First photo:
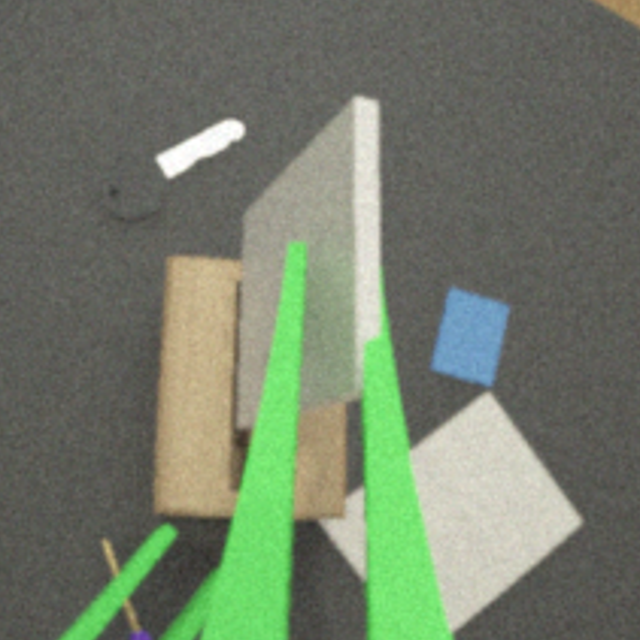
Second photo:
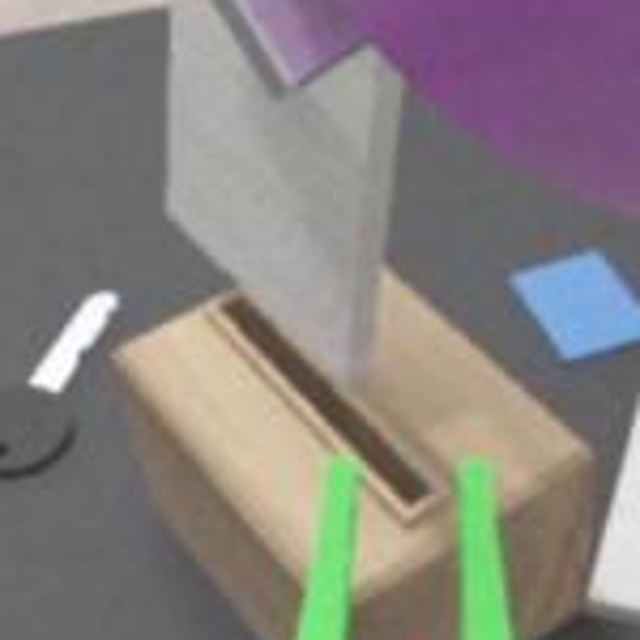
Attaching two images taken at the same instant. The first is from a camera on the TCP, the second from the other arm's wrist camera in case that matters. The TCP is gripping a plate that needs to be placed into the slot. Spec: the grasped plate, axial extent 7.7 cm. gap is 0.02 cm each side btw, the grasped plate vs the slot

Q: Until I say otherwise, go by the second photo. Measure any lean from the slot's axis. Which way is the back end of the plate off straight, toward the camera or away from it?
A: Away from the camera, by 7°.
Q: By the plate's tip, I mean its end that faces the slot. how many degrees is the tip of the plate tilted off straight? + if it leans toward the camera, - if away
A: +7°
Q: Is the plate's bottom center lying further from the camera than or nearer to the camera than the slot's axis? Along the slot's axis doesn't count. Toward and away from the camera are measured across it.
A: further
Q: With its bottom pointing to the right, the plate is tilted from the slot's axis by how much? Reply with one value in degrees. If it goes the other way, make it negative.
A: -10
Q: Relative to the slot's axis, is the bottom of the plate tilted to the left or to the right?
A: left
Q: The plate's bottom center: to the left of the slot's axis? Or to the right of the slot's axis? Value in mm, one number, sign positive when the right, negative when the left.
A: -7.3
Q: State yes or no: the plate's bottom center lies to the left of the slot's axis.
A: yes
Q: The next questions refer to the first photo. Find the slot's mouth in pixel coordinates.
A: (241, 384)
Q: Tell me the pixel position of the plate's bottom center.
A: (249, 318)
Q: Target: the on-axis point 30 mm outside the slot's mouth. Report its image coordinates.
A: (251, 370)
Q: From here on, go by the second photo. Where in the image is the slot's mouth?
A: (317, 391)
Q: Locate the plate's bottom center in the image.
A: (260, 289)
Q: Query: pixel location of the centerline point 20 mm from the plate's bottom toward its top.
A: (265, 192)
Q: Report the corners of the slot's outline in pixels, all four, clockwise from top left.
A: (216, 306), (241, 293), (435, 490), (407, 507)
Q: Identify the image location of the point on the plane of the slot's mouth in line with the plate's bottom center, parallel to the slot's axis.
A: (268, 338)
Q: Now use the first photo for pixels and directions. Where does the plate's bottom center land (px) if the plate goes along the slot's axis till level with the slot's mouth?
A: (245, 326)
